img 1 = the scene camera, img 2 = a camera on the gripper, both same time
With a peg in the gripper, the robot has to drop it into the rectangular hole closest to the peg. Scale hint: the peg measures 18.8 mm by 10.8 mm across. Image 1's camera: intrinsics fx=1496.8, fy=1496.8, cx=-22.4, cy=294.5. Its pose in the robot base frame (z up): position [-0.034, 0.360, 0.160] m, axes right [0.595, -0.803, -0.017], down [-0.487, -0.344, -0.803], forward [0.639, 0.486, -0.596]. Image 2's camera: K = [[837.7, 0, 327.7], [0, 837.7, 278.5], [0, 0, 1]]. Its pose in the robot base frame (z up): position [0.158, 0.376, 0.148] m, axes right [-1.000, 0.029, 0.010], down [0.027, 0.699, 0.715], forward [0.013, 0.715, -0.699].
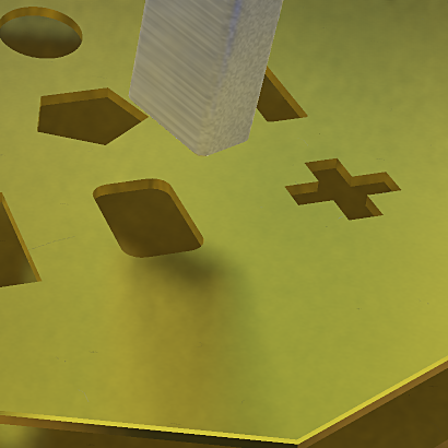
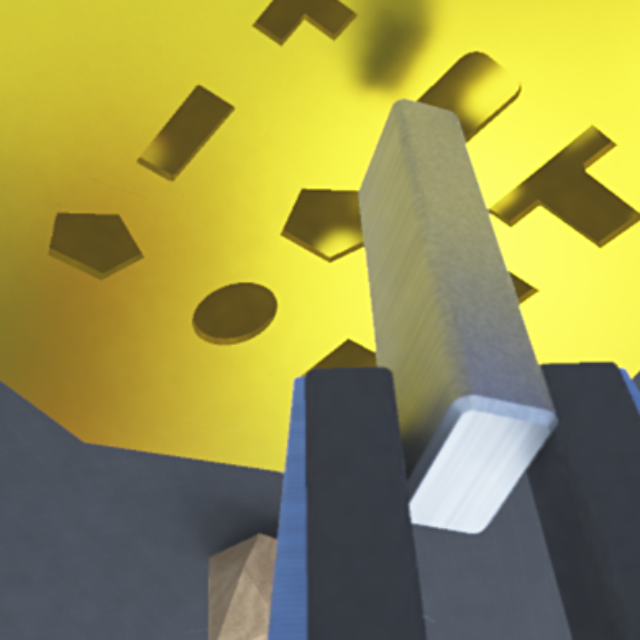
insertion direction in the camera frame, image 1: [0.02, 0.80, 0.60]
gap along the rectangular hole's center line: 13.0 mm
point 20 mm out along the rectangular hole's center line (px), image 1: (153, 104)
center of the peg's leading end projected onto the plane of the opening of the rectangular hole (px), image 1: (181, 191)
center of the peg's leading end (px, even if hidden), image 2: (406, 155)
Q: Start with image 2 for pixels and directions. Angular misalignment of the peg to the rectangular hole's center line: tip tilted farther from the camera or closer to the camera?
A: farther
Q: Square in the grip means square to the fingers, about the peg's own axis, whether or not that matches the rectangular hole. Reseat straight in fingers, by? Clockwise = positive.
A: -18°
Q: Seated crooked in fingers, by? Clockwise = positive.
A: +18°
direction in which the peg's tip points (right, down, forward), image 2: [-0.03, -0.61, 0.79]
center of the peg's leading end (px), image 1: (186, 120)
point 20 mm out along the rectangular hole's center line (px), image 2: (471, 185)
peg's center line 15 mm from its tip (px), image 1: (204, 38)
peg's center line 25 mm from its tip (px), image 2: (425, 247)
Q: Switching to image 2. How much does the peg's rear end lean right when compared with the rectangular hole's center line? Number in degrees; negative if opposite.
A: +3
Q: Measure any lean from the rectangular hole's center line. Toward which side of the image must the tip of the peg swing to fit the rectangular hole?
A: Right
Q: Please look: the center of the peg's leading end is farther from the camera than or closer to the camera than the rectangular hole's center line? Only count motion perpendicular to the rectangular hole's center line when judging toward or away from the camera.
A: closer
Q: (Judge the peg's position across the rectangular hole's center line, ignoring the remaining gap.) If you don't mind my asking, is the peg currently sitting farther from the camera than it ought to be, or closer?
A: closer
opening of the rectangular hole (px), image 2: (456, 109)
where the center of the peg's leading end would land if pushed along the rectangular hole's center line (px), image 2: (400, 107)
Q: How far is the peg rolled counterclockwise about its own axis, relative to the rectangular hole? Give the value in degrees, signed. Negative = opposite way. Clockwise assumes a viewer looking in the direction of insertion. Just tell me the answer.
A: +21
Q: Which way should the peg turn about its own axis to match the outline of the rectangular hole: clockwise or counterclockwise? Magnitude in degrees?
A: 21° clockwise
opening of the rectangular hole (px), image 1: (146, 216)
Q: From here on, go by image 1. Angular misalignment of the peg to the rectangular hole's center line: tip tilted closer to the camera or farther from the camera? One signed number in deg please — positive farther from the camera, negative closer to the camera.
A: +5
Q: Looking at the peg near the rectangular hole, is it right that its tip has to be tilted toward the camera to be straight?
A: Yes
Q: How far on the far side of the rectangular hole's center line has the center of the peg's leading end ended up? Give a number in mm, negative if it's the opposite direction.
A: +7.9
